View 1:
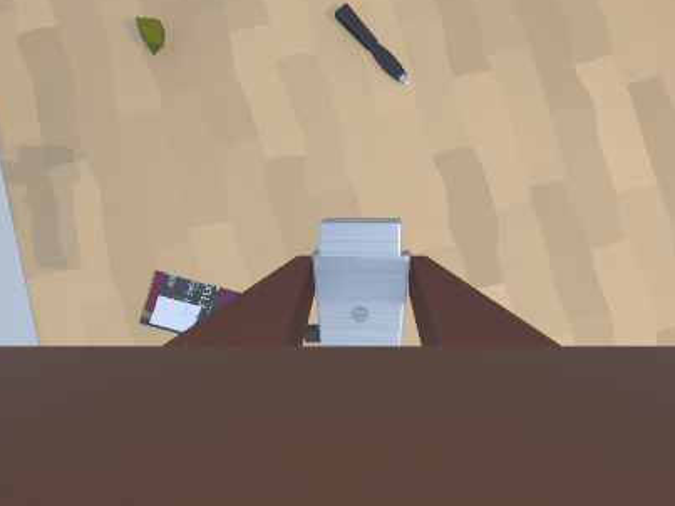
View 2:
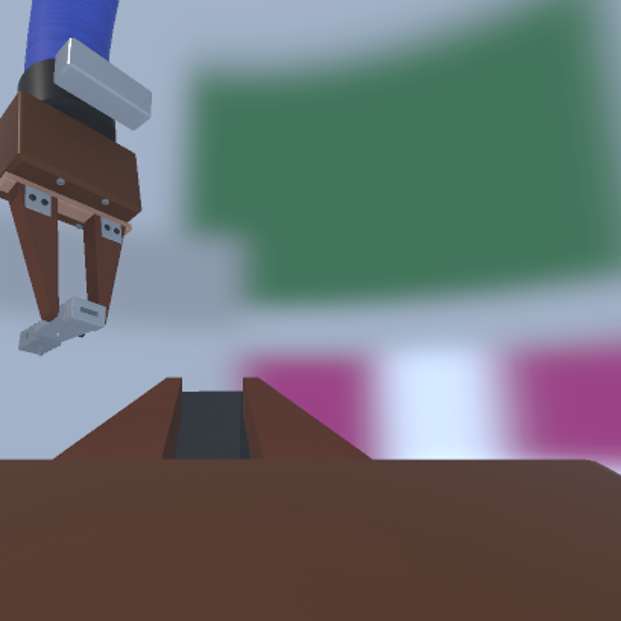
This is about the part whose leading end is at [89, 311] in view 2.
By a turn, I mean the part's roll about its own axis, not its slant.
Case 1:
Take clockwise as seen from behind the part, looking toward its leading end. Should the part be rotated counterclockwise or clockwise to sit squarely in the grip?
Clockwise
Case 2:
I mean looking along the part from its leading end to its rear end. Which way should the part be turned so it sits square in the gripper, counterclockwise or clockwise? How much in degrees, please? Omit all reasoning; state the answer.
Counterclockwise, 4 deg
